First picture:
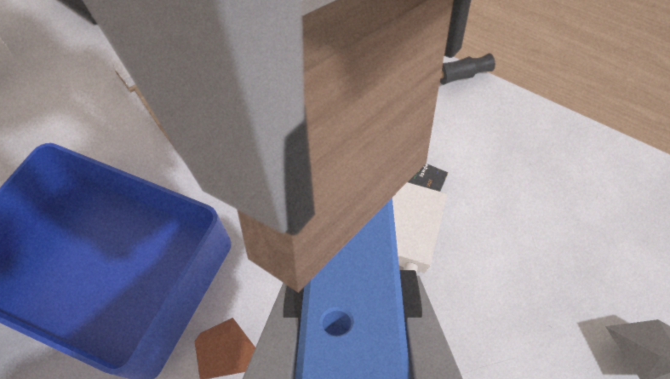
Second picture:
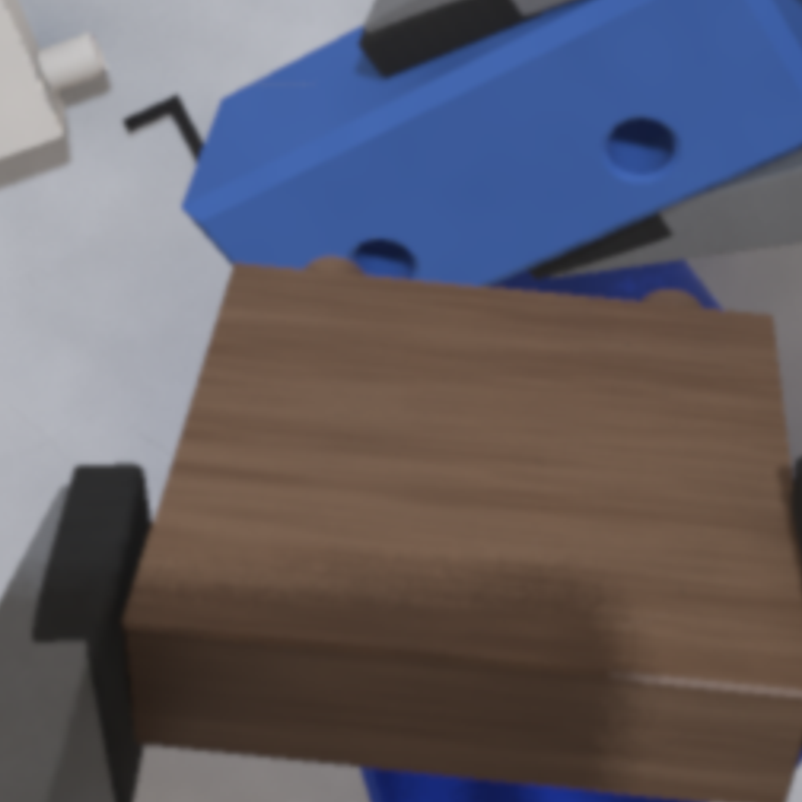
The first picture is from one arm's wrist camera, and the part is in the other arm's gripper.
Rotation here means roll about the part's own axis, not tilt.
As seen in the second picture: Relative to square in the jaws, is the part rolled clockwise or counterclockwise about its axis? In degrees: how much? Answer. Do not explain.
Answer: clockwise, 4 degrees

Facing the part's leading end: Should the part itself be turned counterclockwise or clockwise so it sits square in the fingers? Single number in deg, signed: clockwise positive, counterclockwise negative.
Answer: 4

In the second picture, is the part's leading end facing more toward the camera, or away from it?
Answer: away
